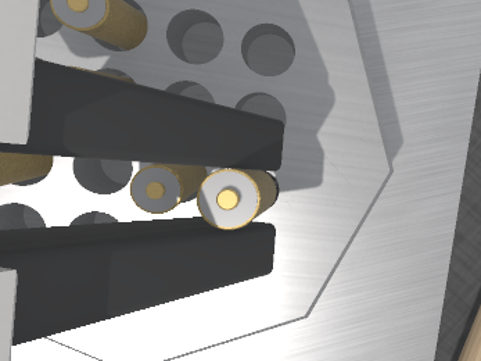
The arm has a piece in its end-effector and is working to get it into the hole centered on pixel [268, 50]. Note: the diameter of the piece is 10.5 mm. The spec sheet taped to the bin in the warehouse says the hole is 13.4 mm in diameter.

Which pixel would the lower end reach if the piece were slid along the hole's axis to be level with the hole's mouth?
(259, 186)
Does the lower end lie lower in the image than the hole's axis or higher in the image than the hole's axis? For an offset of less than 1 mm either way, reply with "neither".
Lower
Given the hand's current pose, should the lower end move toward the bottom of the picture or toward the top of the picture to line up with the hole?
Up
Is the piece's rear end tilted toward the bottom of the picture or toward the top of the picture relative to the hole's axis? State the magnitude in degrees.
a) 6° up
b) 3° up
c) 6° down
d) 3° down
a
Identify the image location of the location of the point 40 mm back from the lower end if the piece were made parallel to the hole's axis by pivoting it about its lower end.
(243, 221)
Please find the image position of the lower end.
(257, 190)
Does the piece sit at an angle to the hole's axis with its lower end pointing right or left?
Right
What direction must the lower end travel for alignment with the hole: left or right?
Right
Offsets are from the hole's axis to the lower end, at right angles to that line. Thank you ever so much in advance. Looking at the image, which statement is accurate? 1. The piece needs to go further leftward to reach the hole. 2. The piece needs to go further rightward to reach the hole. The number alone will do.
2
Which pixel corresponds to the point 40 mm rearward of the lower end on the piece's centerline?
(232, 198)
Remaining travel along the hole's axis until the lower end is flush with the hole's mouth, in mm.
Unclear from nearly end-on: probably 1 to 16 mm. A side view would settle it.
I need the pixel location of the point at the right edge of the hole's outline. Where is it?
(295, 50)
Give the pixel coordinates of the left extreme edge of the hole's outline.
(241, 49)
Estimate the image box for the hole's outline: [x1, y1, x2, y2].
[241, 23, 295, 76]
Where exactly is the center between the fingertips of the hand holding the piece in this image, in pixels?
(244, 194)
